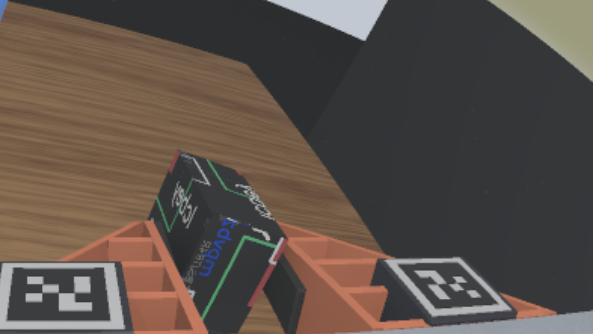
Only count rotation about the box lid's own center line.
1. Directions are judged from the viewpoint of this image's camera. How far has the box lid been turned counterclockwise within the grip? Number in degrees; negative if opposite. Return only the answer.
-18
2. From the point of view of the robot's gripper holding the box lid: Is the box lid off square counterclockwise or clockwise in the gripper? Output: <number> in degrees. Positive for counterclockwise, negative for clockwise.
-18
